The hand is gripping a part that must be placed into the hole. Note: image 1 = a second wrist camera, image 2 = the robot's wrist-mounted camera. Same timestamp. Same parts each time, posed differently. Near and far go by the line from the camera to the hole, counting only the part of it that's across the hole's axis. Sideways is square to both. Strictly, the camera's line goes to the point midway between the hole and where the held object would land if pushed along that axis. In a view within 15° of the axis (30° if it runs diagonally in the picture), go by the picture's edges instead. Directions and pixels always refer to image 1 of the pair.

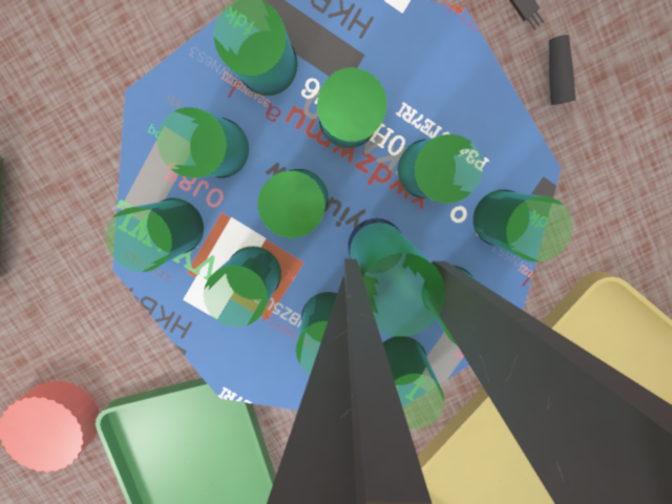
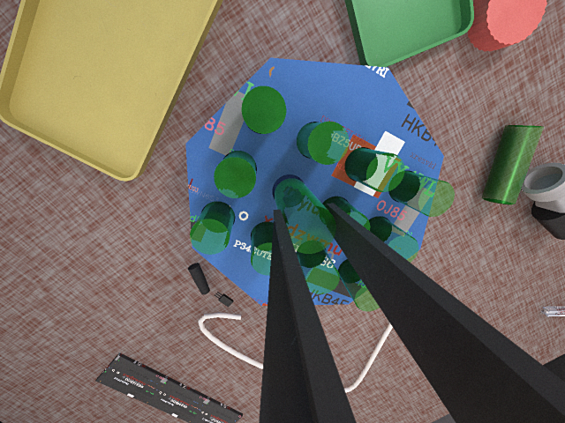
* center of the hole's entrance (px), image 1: (376,246)

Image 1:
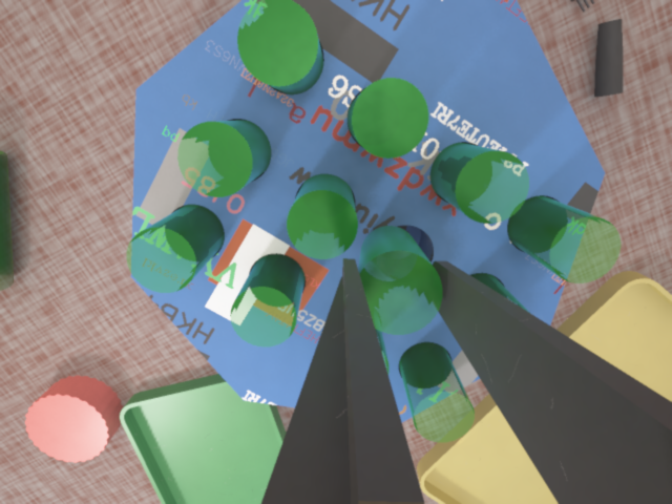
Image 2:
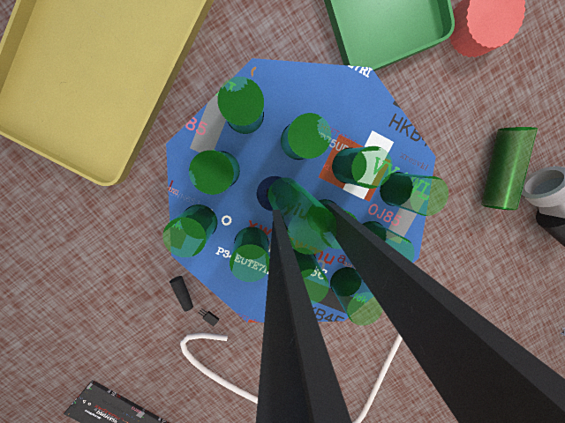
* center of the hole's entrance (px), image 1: (404,253)

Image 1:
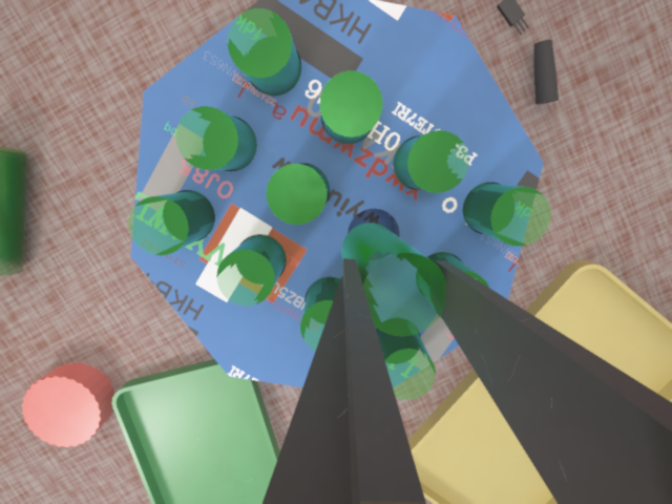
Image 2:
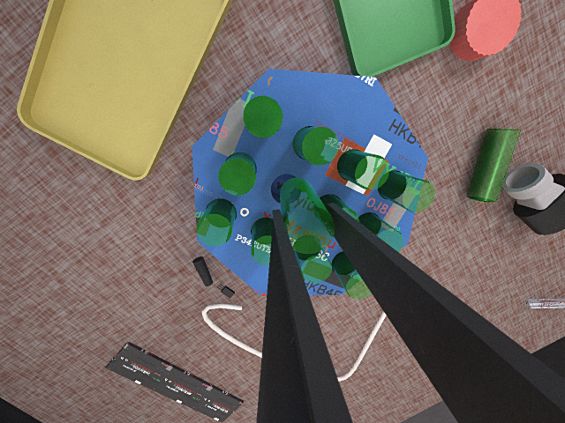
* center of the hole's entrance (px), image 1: (373,234)

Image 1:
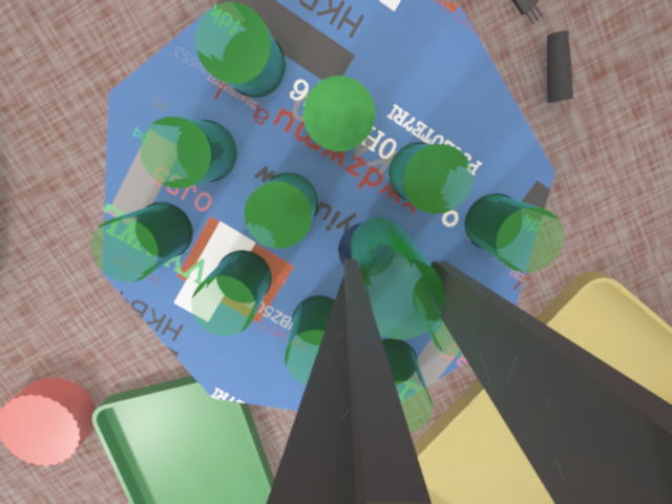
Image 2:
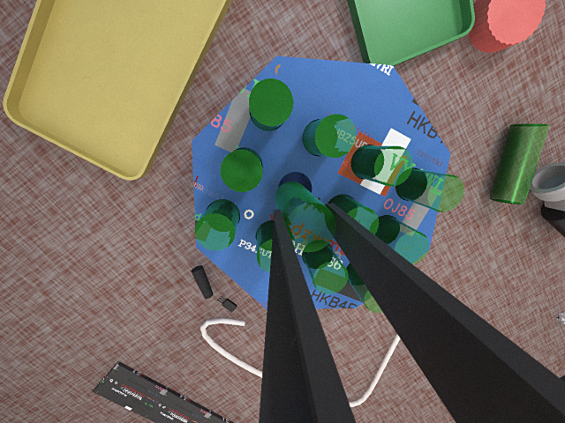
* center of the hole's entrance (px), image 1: (366,250)

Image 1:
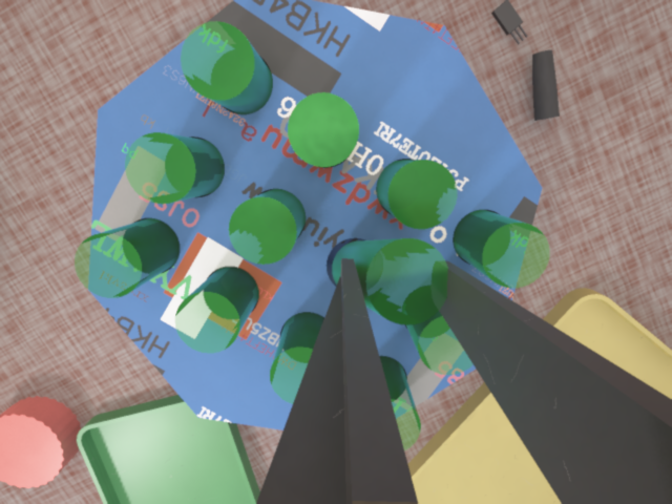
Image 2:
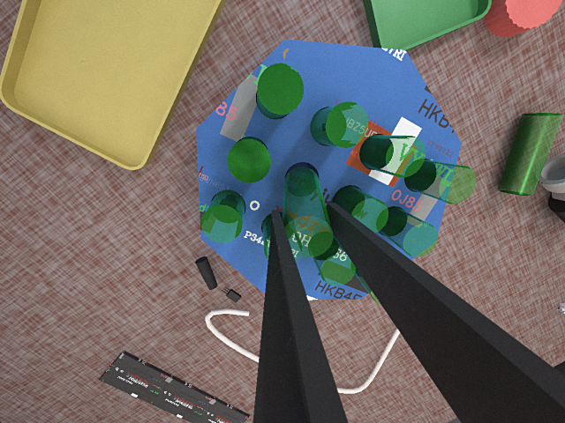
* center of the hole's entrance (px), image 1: (354,266)
